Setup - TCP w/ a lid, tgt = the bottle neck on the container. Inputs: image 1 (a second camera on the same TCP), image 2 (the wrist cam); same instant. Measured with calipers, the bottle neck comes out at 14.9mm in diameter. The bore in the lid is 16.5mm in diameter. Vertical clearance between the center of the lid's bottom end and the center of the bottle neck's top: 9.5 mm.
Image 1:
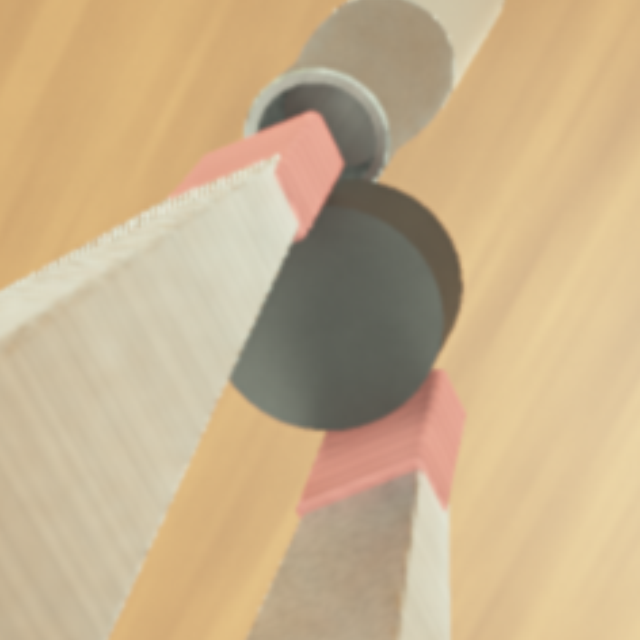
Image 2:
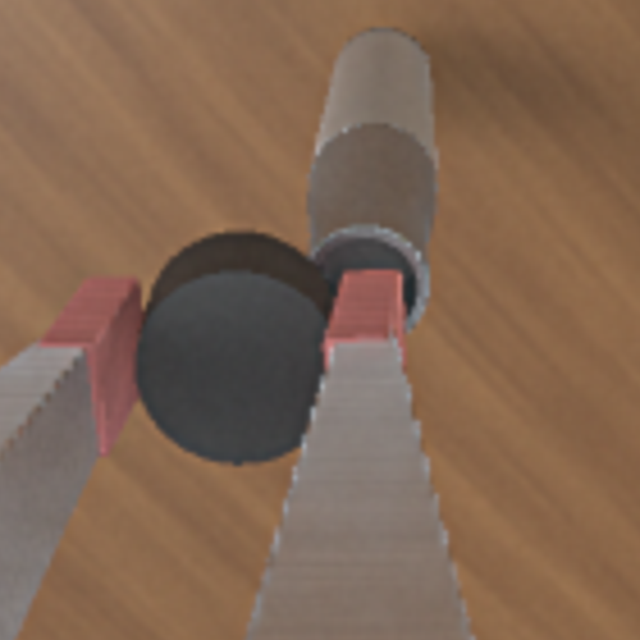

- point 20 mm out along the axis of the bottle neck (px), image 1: (274, 187)
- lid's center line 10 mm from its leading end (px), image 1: (335, 308)
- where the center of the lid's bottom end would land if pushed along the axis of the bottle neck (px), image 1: (372, 256)
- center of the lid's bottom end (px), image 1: (356, 283)
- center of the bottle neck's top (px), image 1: (316, 140)
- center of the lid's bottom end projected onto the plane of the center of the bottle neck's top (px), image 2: (249, 293)
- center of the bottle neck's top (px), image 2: (365, 288)
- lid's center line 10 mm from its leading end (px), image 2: (238, 355)
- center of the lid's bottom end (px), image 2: (241, 322)
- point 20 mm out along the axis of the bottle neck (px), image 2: (361, 352)
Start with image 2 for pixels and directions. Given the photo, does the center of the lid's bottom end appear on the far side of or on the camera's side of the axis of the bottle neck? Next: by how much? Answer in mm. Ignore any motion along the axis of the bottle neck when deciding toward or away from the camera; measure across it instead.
far side, 3.2 mm
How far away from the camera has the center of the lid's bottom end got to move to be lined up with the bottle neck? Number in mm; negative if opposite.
-3.2
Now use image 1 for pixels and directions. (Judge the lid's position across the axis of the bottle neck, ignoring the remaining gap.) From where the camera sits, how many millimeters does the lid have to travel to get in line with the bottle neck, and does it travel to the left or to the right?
5.0 mm, to the left
